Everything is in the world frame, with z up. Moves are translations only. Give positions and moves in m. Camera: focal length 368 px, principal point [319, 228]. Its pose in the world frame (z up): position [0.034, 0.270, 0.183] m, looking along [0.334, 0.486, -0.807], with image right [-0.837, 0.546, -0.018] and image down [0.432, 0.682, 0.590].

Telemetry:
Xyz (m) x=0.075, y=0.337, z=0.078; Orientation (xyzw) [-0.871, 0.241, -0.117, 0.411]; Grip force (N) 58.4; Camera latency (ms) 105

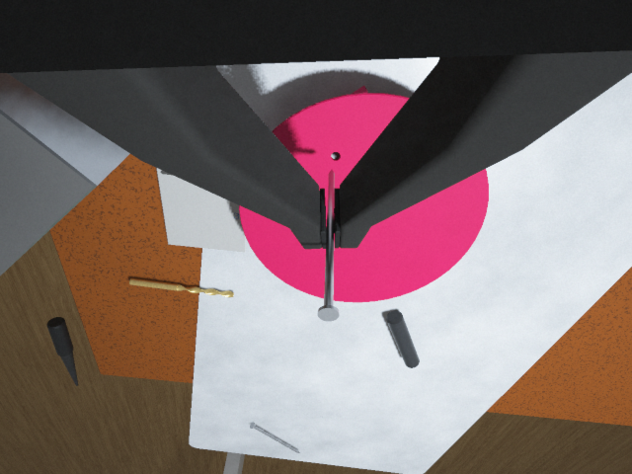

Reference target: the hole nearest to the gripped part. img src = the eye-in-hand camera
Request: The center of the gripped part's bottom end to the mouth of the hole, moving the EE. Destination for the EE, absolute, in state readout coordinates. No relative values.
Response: x=0.074, y=0.339, z=0.063
